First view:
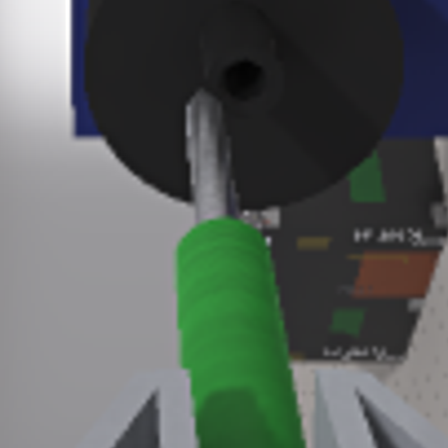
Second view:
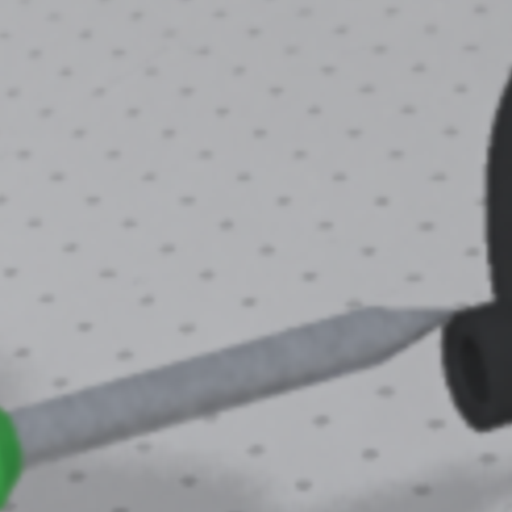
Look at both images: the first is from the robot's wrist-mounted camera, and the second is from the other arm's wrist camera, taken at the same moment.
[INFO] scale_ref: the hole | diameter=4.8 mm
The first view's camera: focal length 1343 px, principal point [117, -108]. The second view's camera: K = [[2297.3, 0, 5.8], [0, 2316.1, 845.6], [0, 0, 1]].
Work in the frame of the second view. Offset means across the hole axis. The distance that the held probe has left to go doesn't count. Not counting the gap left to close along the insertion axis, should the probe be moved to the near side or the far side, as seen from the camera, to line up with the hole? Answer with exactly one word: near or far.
far
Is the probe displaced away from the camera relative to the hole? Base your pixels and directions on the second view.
No
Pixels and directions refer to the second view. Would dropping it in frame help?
Yes
